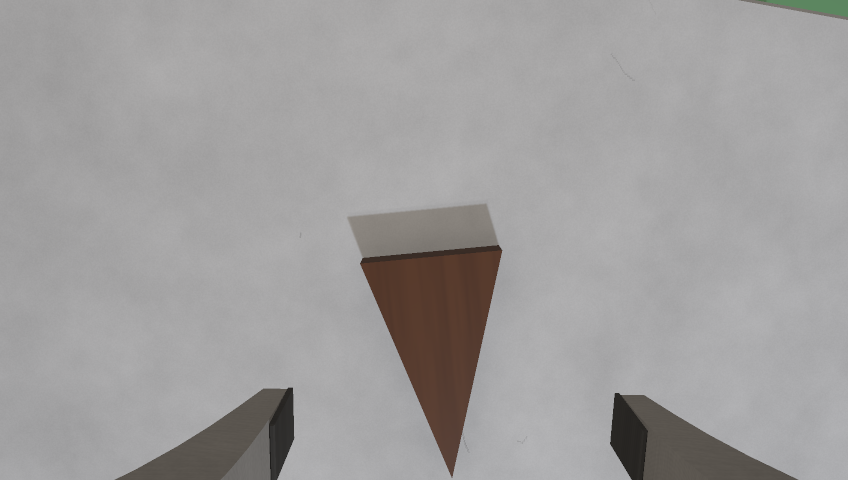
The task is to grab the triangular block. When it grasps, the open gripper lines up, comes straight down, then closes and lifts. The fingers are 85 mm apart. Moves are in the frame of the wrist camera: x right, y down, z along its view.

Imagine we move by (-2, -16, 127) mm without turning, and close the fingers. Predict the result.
The fingers miss it, and close on air.
